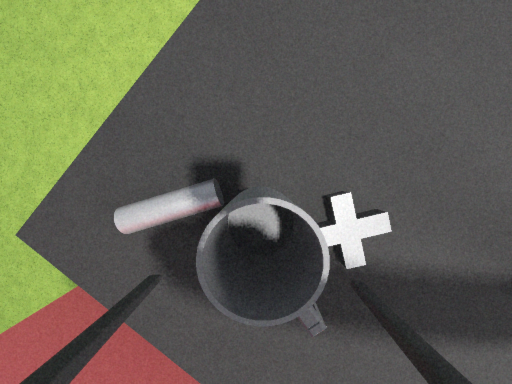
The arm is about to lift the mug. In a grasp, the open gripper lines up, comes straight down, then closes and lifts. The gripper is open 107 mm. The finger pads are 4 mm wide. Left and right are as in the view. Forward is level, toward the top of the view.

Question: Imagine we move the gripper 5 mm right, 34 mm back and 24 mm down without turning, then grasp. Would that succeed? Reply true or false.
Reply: true

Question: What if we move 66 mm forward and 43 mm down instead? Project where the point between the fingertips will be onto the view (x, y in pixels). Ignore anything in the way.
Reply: (256, 165)

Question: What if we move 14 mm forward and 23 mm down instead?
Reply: (255, 242)

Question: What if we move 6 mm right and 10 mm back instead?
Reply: (266, 298)

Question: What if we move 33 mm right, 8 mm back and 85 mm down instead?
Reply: (289, 243)

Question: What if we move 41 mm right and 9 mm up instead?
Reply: (335, 290)

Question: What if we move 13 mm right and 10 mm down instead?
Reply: (276, 271)

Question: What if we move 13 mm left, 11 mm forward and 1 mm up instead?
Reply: (231, 263)

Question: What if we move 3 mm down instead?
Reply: (255, 277)
